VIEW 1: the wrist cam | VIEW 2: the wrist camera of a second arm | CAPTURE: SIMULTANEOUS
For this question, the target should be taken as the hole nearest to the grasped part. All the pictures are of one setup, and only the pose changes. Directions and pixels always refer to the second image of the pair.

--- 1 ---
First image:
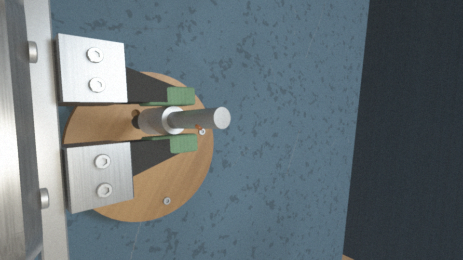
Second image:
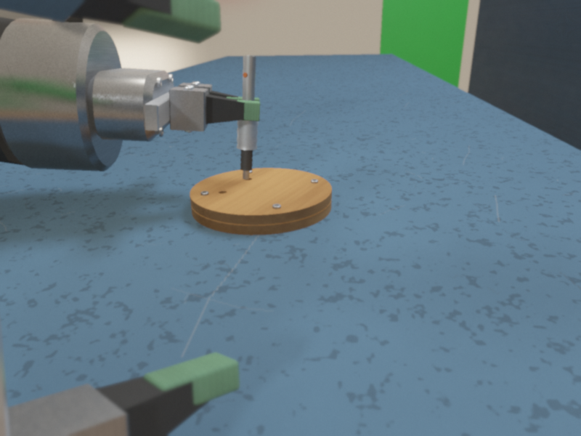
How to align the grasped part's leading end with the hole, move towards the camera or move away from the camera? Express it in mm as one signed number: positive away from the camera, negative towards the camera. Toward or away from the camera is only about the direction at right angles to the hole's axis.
3.9
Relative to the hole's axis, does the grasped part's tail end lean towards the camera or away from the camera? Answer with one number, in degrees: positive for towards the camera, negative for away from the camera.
-2
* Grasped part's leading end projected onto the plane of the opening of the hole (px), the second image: (246, 181)
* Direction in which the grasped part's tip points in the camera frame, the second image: [-0.06, 0.94, 0.34]

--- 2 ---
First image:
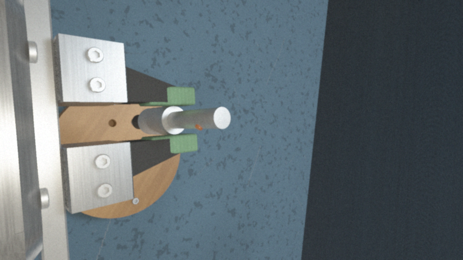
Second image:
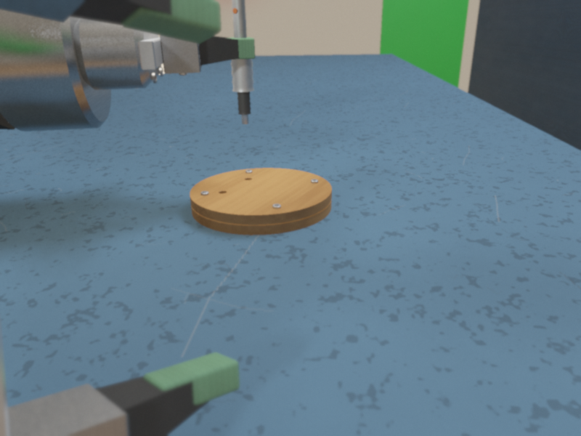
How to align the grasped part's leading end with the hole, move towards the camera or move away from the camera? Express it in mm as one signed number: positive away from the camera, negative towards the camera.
0.0
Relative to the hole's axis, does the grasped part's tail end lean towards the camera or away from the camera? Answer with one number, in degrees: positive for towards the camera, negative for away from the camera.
0
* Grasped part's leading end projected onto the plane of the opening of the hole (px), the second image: (248, 178)
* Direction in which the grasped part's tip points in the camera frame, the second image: [0.02, 0.92, 0.39]

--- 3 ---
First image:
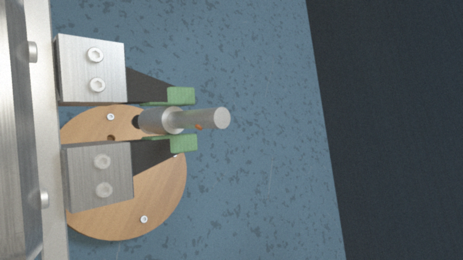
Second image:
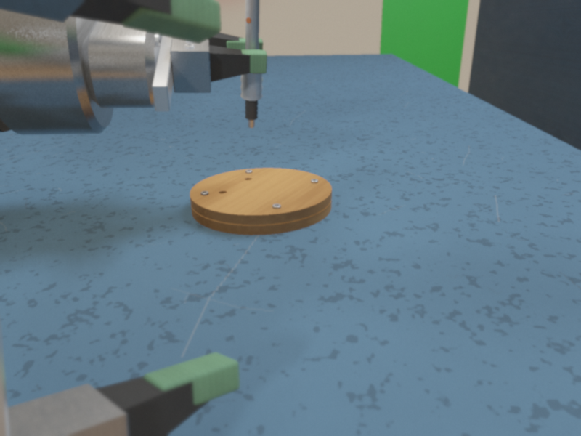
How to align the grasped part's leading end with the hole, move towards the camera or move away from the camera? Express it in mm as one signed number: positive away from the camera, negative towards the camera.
-0.1
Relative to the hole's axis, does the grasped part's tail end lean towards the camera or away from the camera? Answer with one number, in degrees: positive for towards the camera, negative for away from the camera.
16
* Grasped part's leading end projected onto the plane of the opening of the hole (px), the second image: (253, 178)
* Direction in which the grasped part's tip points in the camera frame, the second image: [-0.06, 0.78, 0.63]

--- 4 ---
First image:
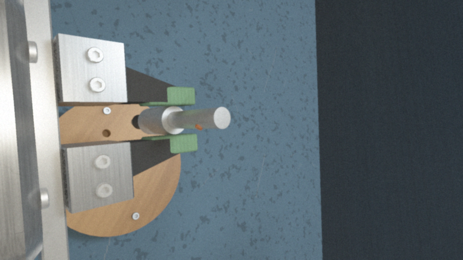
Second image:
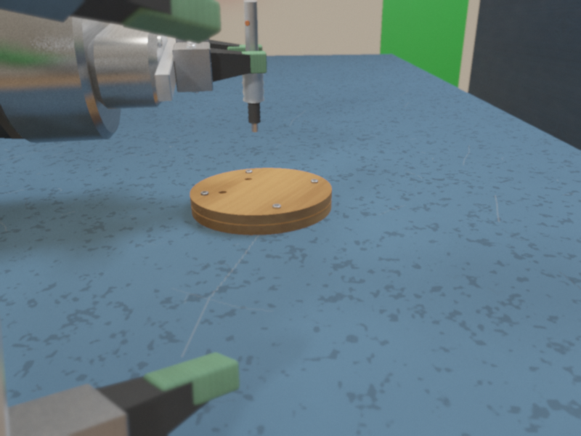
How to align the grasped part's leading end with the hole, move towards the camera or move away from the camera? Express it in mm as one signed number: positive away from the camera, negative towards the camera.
-1.8
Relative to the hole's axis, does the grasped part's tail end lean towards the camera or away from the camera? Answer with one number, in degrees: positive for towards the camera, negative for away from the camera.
8
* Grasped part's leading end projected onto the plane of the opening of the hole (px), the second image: (257, 177)
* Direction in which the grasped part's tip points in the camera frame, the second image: [-0.01, 0.86, 0.52]

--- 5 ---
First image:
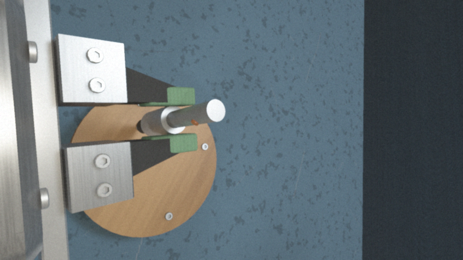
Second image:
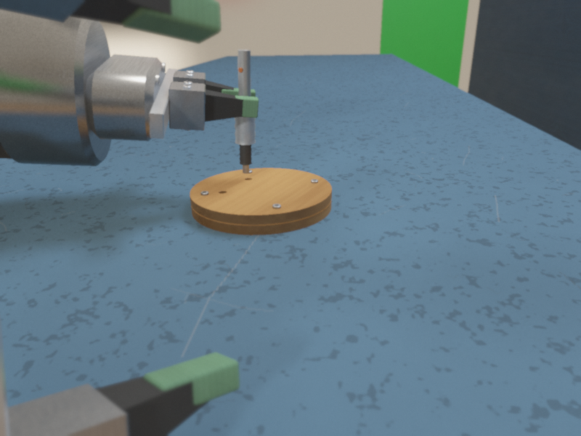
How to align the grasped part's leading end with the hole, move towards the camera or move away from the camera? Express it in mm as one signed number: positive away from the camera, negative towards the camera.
0.6
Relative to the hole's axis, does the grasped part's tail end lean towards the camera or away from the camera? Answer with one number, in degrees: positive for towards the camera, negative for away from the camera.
1
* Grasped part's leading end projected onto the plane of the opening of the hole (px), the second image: (246, 179)
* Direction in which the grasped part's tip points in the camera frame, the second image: [-0.03, 0.91, 0.41]

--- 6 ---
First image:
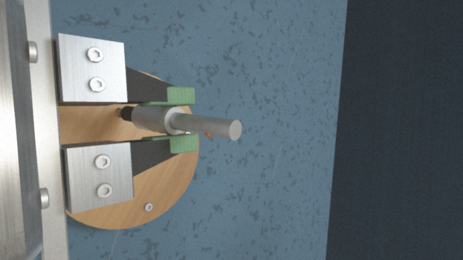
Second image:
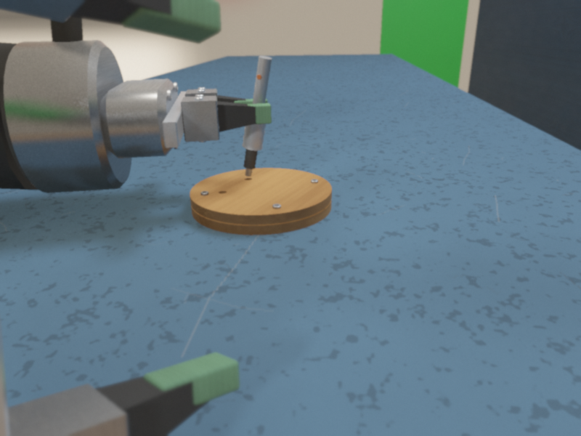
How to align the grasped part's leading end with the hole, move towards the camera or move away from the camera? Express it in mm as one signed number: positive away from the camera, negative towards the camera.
0.1
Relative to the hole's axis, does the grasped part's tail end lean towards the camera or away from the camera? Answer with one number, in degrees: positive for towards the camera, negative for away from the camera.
7
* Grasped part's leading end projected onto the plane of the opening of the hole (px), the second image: (248, 178)
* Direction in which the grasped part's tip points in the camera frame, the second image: [-0.18, 0.86, 0.48]
